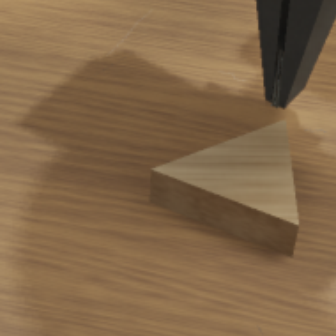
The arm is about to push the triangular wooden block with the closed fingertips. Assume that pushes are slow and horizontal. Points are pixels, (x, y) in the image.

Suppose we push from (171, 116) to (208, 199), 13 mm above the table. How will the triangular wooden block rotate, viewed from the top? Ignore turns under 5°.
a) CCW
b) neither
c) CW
a
